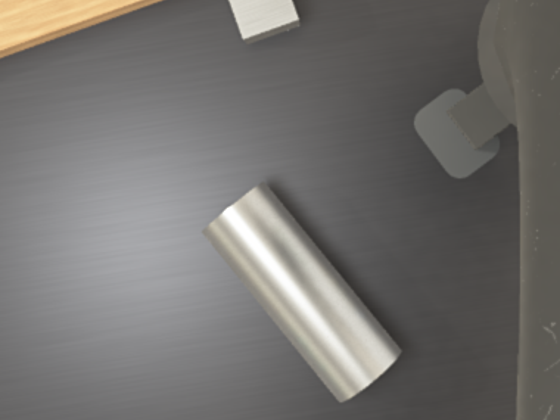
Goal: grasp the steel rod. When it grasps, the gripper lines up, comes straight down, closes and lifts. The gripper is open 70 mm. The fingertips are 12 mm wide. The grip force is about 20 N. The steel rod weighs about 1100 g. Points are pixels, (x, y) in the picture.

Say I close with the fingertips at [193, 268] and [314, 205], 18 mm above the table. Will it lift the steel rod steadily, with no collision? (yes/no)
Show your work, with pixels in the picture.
Way in: clear.
The fingers overlap it by 23 mm from their tips.
Width at the pads: 44 mm
Once gripped, the pads press on it about 15° from head-on.
Weight: about 1100 g
Center of mass: [301, 291], 36 mm horizontally from the middle of where it's gripped
That's more twist than the pads can resist.
Answer: no
